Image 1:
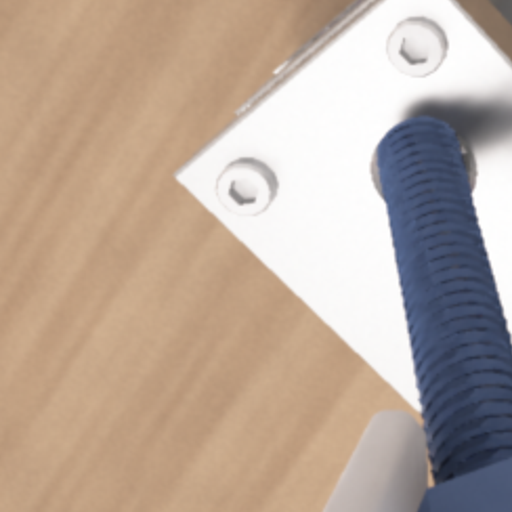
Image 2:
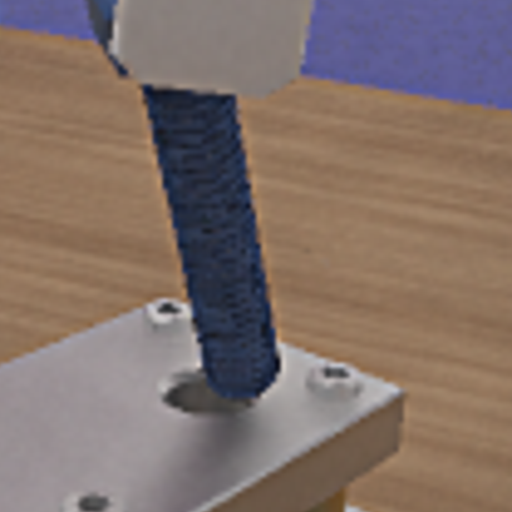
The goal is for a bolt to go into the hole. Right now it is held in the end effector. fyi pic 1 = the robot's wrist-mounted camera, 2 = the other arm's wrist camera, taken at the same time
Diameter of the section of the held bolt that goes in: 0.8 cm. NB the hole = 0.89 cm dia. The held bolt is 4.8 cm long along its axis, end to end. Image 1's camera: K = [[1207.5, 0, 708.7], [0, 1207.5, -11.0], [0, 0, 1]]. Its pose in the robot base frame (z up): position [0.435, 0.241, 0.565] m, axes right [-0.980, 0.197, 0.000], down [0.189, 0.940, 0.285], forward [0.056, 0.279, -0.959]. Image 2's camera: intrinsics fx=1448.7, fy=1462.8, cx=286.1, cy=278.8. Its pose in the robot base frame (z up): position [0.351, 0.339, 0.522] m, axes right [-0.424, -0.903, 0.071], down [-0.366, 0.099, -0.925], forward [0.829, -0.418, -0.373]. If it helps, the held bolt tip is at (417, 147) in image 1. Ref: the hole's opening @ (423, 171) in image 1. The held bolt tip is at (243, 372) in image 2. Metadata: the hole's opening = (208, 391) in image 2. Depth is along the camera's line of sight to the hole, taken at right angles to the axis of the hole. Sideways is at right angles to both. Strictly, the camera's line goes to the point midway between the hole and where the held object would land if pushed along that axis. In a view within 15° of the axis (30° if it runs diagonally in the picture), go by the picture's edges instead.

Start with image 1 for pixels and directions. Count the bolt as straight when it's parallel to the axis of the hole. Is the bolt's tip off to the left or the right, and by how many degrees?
The left, 24°
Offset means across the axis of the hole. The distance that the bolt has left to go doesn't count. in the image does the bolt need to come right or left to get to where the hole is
right
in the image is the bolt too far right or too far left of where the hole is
too far left
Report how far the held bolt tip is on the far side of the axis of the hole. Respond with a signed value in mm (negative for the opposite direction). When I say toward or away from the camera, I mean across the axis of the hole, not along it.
-3.1
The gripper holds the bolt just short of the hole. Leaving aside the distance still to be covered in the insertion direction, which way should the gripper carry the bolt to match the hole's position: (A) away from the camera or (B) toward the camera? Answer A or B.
A
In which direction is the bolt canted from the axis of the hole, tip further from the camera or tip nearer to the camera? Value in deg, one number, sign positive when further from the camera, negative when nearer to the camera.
-4
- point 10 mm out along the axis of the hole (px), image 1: (398, 219)
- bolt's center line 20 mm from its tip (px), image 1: (450, 295)
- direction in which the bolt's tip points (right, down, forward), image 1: [-0.33, -0.51, 0.80]
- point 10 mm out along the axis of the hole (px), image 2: (213, 301)
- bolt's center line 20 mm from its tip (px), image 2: (215, 227)
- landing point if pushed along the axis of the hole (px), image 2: (242, 390)
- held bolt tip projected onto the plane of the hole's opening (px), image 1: (422, 139)
